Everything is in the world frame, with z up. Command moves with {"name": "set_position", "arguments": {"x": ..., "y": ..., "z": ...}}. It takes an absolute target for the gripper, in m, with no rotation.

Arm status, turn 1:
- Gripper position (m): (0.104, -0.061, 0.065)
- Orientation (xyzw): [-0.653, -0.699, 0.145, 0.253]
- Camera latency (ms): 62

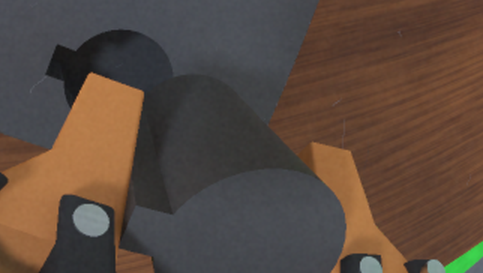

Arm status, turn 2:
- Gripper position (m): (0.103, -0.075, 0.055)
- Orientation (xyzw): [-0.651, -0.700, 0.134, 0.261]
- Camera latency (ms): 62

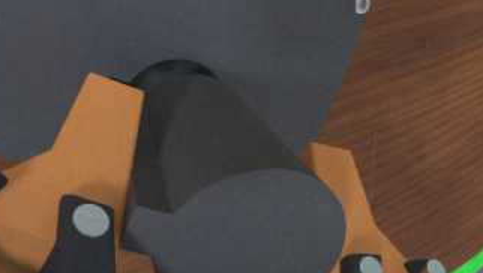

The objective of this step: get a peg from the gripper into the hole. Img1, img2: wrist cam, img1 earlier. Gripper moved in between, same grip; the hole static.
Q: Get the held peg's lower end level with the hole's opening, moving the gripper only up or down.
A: {"name": "set_position", "arguments": {"x": 0.103, "y": -0.075, "z": 0.045}}
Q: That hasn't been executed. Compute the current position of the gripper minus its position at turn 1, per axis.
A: (-0.001, -0.014, -0.010)
